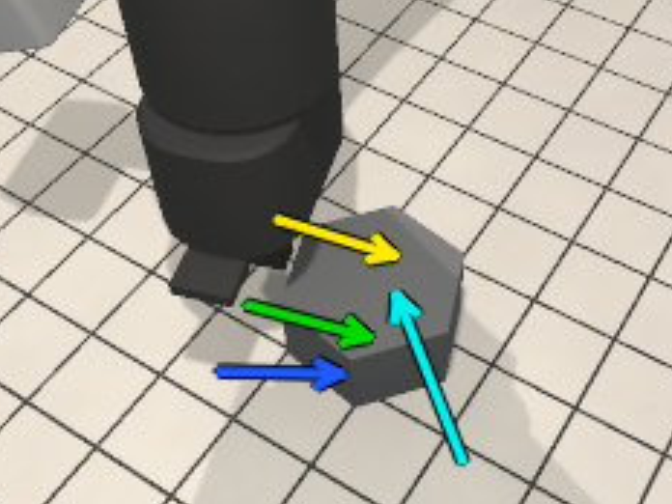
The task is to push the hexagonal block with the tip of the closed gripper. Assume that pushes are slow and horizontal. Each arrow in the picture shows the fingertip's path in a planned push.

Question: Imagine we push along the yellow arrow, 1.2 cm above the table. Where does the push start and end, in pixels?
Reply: From (278, 219) to (394, 255)

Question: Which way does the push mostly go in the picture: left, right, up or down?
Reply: right

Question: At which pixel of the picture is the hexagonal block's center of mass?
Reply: (374, 303)

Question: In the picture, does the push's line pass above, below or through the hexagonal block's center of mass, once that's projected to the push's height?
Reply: Above it

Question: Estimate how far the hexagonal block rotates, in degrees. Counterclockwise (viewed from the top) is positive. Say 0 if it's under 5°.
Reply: -27
